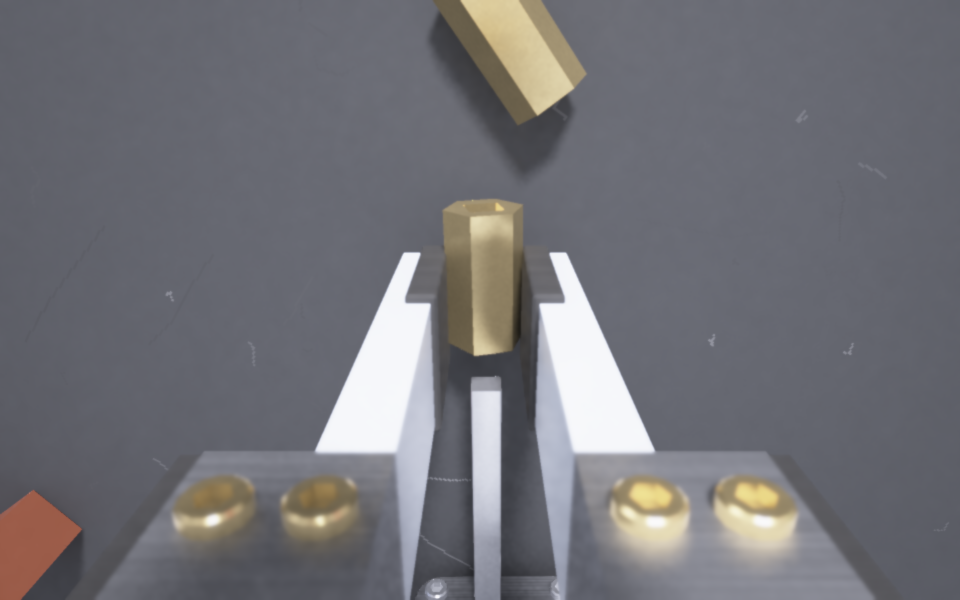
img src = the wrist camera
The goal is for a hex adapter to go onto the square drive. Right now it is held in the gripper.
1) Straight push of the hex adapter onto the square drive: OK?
Not yet. Turn the hex adapter 13 degrees clockwise, as seen from its back end. Shift the hex adapter 1.2 mm closer to the camera. Then push it straight on.
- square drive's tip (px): (486, 384)
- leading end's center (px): (485, 339)
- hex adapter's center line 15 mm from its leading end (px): (484, 271)
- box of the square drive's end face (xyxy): [470, 376, 501, 391]
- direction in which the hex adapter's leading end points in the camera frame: [0.02, 0.93, 0.38]
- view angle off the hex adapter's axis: 64 degrees
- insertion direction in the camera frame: [0.01, 0.93, 0.37]
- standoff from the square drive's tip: 9.8 mm
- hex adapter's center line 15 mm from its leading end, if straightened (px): (485, 271)
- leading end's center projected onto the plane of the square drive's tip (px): (486, 381)
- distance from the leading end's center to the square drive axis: 1.2 mm
